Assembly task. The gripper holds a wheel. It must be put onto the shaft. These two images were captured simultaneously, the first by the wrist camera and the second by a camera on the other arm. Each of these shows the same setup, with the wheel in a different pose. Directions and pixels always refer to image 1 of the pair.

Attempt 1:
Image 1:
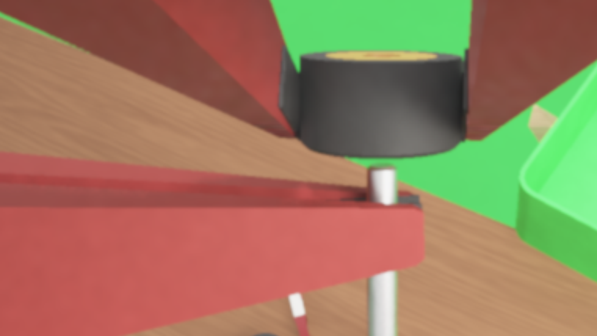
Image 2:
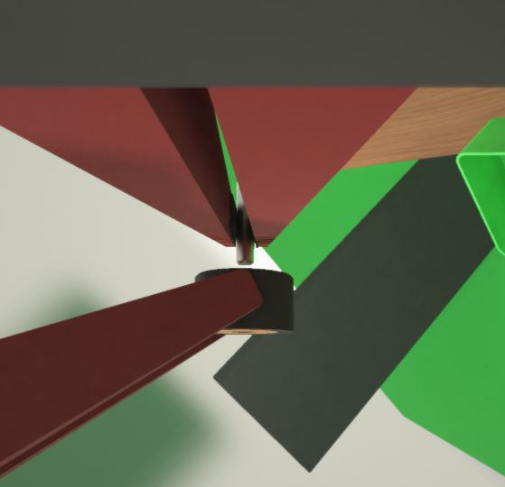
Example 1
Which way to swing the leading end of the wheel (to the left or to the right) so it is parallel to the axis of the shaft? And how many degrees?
0 deg

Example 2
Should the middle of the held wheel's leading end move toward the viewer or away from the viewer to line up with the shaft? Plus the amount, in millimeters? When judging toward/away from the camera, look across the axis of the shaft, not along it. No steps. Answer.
0.0 mm

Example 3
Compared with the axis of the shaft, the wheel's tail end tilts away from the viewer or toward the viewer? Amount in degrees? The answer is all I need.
0 deg

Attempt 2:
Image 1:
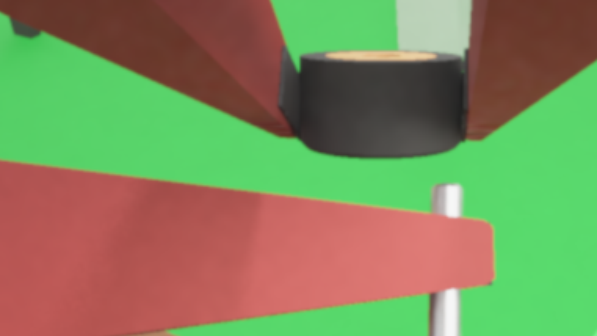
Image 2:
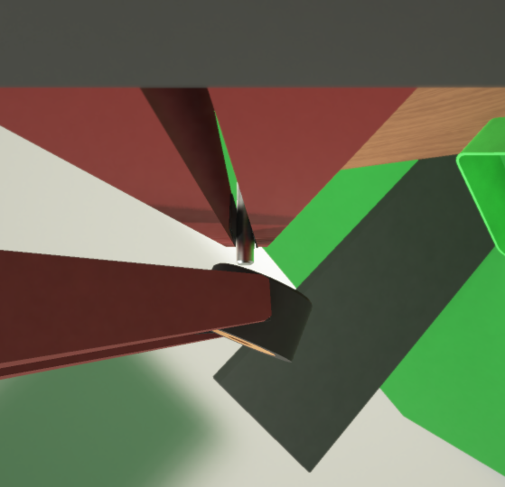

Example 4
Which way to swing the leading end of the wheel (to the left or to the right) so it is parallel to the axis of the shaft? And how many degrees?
Left, 1 deg

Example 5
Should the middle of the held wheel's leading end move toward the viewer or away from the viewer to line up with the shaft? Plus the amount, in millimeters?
Toward, 4.9 mm

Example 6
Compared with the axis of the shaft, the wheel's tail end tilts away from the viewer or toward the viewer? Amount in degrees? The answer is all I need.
Toward, 22 deg

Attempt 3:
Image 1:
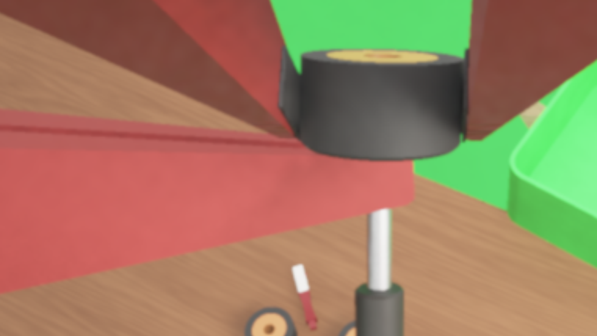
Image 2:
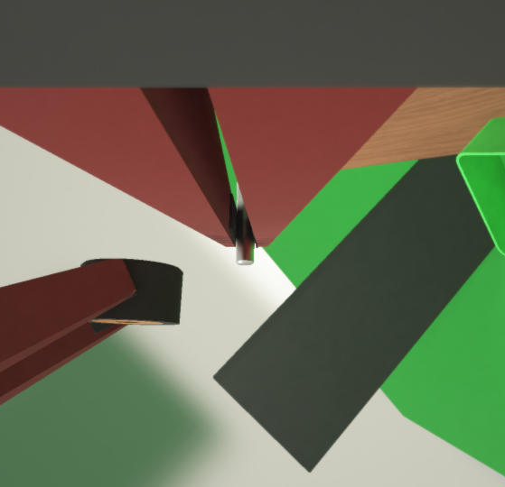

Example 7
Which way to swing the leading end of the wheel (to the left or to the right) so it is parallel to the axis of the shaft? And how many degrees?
Right, 1 deg

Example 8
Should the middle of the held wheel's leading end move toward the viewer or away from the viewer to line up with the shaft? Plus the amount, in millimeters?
Away, 30.3 mm

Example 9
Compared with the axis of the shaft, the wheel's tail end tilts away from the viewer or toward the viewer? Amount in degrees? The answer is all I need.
Toward, 1 deg

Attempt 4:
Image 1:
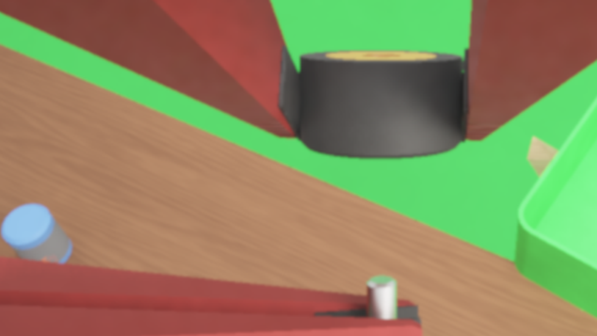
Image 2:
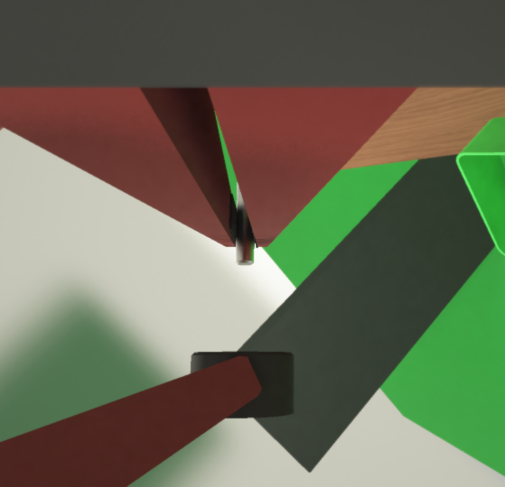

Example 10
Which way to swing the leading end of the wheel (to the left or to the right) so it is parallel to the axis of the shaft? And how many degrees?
0 deg

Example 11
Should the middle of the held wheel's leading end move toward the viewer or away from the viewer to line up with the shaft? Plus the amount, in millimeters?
0.0 mm

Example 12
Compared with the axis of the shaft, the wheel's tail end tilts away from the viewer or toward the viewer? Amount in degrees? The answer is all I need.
0 deg
